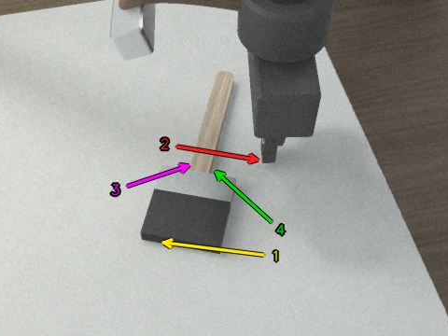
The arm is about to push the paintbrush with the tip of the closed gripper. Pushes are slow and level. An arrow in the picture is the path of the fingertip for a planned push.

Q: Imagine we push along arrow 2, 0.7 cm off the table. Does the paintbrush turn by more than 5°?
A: Yes
